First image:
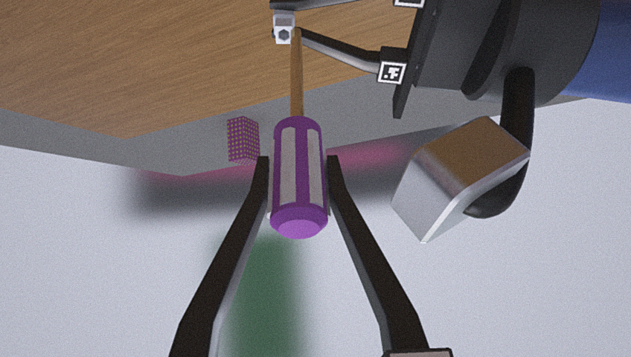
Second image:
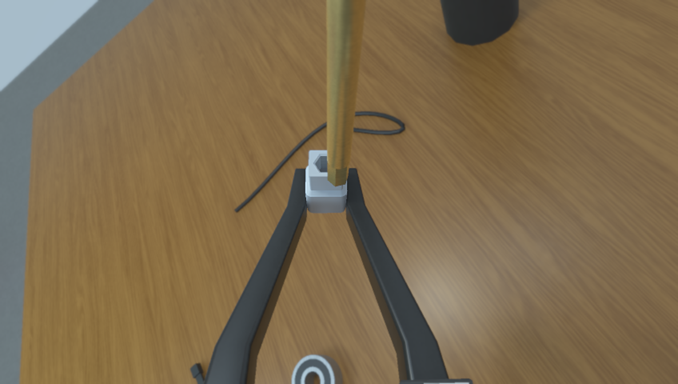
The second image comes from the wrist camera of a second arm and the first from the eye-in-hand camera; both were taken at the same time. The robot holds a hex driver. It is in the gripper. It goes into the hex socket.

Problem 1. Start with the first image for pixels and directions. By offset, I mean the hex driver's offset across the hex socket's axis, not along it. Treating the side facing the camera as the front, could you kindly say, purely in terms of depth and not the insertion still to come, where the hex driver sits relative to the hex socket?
In front of it
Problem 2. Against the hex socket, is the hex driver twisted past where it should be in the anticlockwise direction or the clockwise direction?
anticlockwise
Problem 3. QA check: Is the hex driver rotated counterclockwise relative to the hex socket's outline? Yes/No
Yes
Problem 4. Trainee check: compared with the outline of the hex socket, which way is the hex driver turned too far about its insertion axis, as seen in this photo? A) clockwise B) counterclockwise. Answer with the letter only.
B
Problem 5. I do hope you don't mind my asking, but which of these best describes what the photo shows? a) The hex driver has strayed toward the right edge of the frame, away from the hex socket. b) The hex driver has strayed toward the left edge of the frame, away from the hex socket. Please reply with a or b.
a
